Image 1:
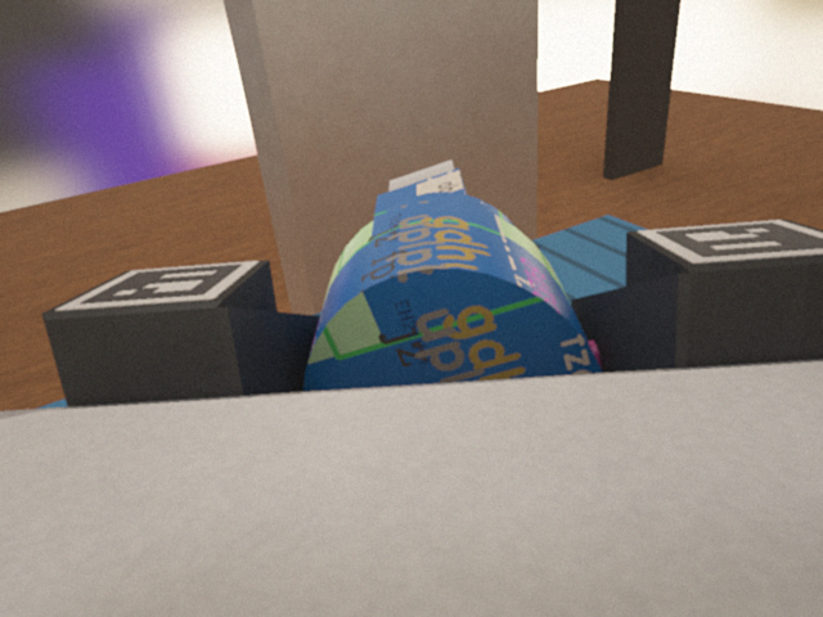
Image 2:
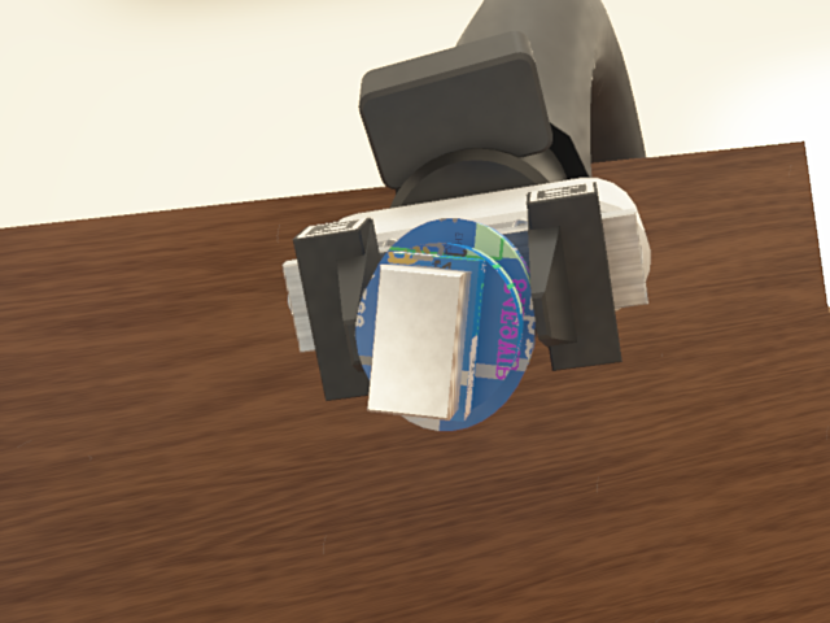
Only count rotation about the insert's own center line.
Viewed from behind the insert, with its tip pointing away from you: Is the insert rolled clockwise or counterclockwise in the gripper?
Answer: counterclockwise
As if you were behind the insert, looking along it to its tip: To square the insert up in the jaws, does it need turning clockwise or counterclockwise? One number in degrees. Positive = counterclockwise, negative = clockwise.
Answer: -14
